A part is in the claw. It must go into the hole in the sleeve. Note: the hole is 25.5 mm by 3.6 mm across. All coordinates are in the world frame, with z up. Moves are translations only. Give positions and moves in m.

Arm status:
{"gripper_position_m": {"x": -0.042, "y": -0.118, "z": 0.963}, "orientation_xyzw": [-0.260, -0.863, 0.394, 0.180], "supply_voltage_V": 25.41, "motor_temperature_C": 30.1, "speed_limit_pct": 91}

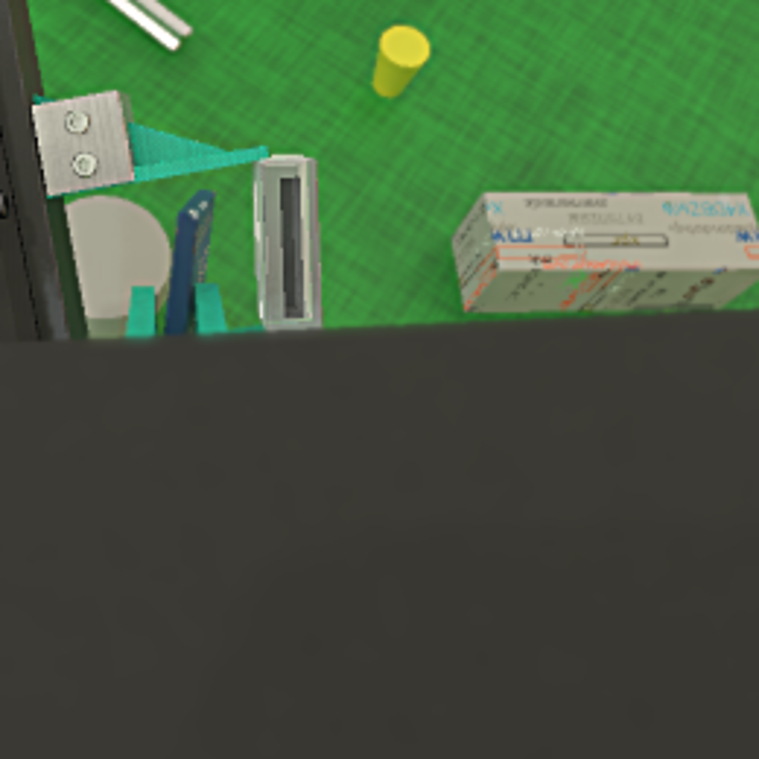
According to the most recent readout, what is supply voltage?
25.41 V
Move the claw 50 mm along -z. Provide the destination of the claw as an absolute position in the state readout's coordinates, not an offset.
{"x": -0.042, "y": -0.118, "z": 0.913}
